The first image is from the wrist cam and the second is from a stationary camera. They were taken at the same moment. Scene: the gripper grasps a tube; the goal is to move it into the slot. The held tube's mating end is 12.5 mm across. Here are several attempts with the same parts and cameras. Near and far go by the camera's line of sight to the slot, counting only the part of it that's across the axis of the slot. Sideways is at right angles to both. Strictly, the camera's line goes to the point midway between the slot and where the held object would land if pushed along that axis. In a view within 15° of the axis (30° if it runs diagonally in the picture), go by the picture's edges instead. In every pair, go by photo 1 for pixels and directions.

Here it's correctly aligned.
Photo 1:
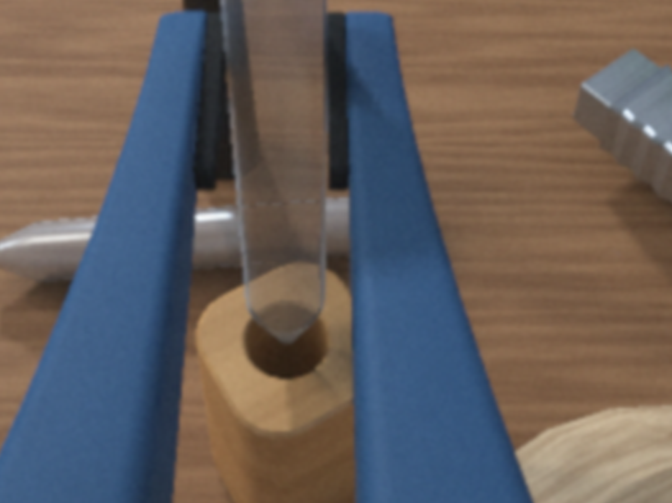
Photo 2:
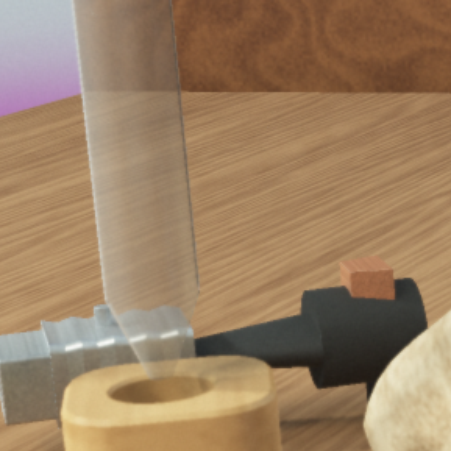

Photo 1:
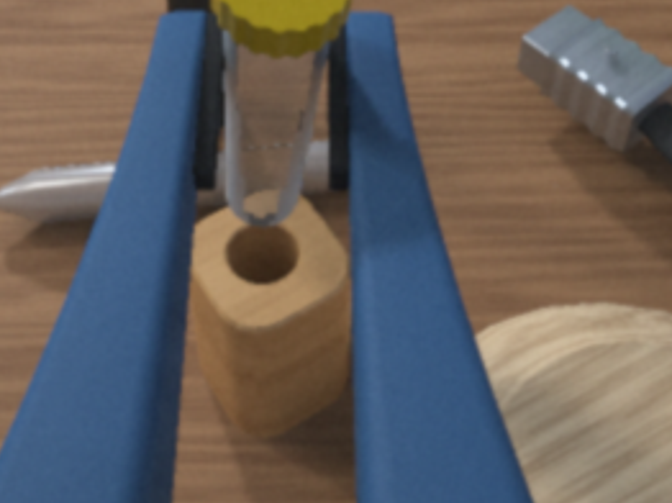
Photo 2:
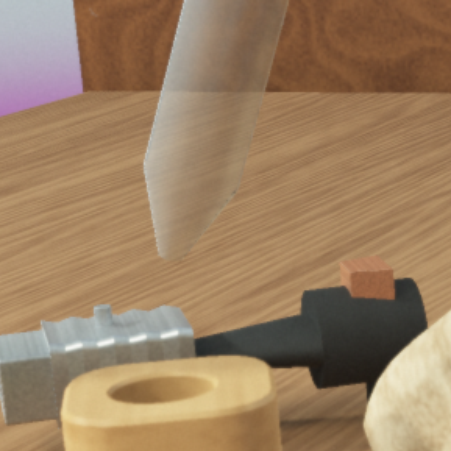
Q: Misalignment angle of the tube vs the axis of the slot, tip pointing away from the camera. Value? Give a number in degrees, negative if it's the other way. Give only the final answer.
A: 20
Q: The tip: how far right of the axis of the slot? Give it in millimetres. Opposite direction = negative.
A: 0.0
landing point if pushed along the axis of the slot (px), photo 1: (264, 266)
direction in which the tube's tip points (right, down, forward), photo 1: [-0.08, 0.43, 0.90]

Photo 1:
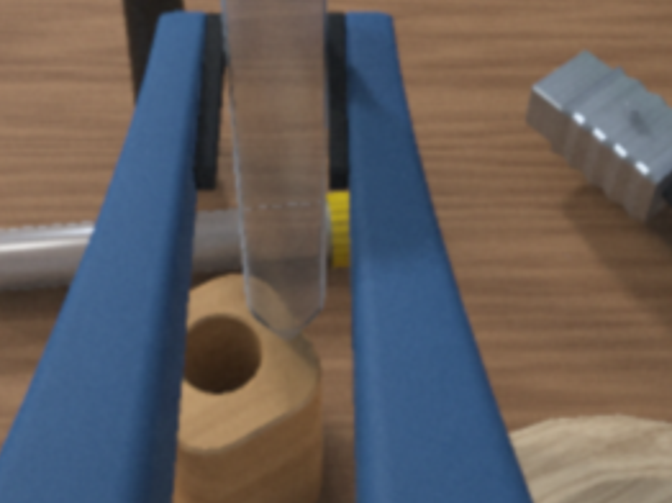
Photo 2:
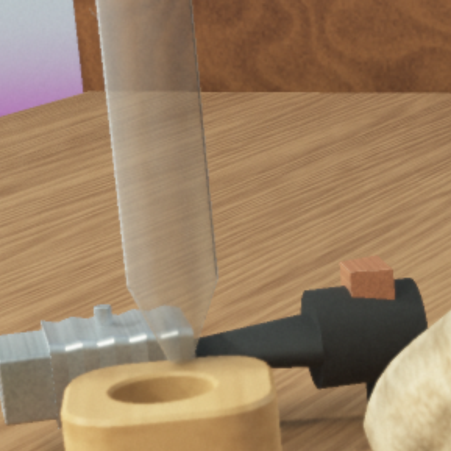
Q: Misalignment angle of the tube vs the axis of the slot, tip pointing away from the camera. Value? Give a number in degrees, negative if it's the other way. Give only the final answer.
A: 0
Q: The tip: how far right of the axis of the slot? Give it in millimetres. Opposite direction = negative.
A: 11.1
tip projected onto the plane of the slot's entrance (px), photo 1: (287, 333)
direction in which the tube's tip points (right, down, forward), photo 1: [-0.01, 0.71, 0.70]

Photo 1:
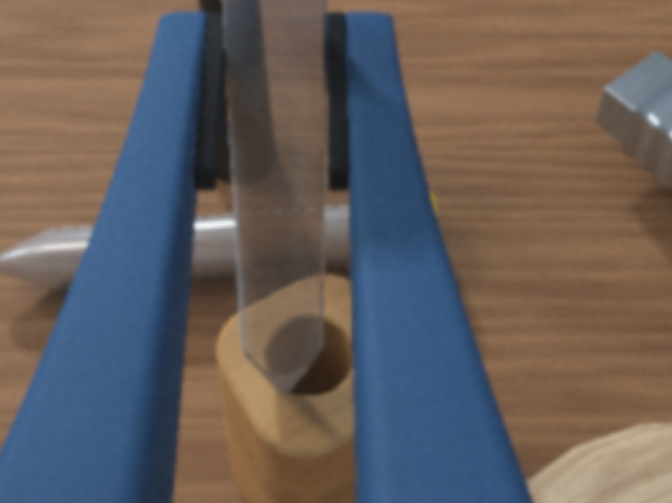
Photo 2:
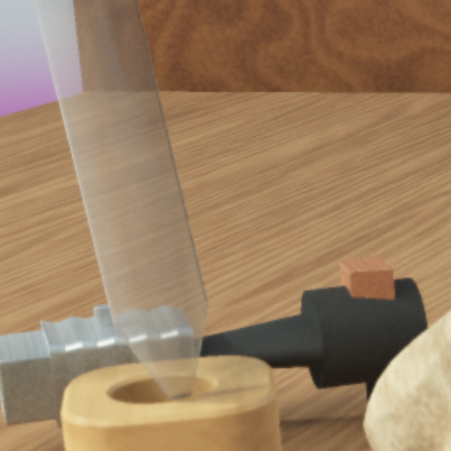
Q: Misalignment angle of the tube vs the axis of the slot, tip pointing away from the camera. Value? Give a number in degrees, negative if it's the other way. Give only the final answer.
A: -9
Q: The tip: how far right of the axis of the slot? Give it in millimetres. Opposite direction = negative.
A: -4.5
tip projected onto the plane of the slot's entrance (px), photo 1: (283, 386)
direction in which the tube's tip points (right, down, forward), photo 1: [-0.01, 0.81, 0.58]

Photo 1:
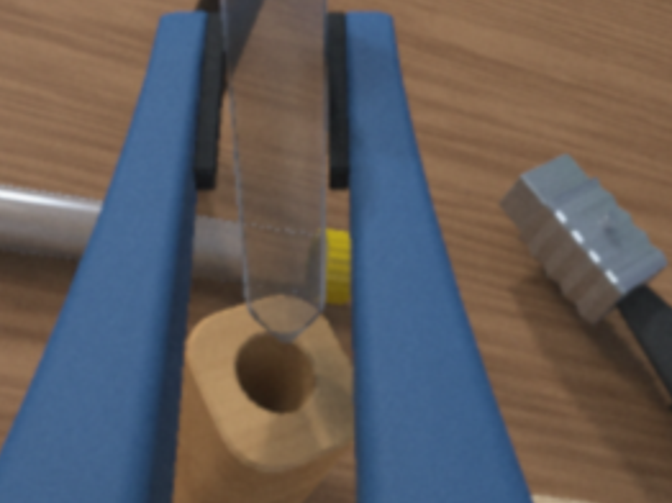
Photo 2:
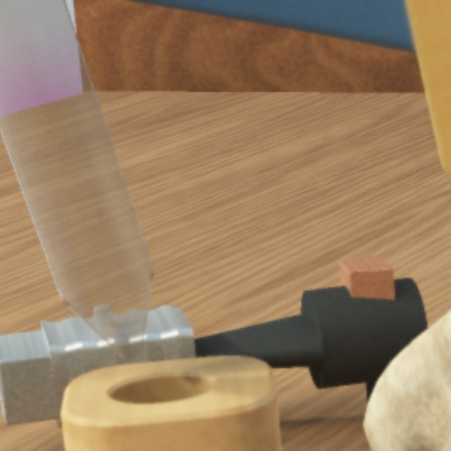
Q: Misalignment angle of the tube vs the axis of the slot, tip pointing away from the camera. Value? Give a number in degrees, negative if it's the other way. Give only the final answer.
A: 11
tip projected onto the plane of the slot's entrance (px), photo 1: (277, 348)
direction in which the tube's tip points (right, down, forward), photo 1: [-0.01, 0.72, 0.70]
